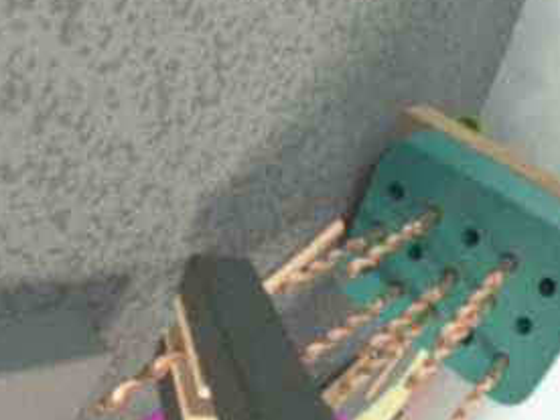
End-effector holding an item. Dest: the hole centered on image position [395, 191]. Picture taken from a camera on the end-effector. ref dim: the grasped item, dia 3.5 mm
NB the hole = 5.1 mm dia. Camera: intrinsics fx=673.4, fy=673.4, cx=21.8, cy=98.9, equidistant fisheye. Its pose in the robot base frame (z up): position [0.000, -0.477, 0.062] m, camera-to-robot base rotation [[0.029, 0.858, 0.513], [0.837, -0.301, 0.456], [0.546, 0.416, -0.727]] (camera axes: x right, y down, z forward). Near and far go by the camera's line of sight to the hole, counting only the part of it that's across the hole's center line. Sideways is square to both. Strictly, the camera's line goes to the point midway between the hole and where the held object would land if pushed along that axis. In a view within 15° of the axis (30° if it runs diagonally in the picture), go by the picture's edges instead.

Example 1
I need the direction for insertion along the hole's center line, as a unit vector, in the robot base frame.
[0.20, 0.98, 0.00]
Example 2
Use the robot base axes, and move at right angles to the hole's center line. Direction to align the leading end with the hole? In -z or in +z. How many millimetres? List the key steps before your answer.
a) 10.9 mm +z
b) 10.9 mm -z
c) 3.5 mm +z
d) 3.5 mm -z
Move down in the image ≈ -0.1 mm, along [0.56, -0.11, 0.82]
Move away from the camera ≈ 6.0 mm, along [0.80, -0.17, -0.57]
z: -0.1 × 0.82 + 6.0 × -0.57 = -3.5 mm
Answer: d
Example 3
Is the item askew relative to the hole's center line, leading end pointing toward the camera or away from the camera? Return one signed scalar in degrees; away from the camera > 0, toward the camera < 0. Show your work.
If it were straight, the item would be seen about 34° from end-on
It's seen about 48° from end-on
Its rear end leans 48 - 34 = 14° away from the camera, so its leading end points toward the camera
Answer: -14
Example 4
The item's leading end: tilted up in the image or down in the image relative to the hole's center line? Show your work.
Leading end at [337, 224]
50 mm back along its center line: [160, 365]
If it were straight, that would be at [173, 306]
The difference has a component of 51.6 px down in the image
At about 6.04 px/mm, that's 51.6 / 6.04 = 8.5 mm
Its rear end leans asin(8.5 / 50) = 10° that way, so its leading end points up in the image
Answer: Up
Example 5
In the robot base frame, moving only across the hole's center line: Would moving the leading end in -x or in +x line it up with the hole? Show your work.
Move down in the image ≈ -0.1 mm, along [0.56, -0.11, 0.82]
Move away from the camera ≈ 6.0 mm, along [0.80, -0.17, -0.57]
x: -0.1 × 0.56 + 6.0 × 0.8 = 4.7 mm
Answer: +x
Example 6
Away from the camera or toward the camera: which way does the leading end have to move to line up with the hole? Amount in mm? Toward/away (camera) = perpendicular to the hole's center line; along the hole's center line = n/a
Away, 6.0 mm
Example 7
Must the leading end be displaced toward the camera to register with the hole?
No
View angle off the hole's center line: 28°
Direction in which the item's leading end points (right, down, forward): [0.83, -0.38, 0.41]
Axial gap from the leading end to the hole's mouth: 40.6 mm
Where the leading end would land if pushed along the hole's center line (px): [413, 182]
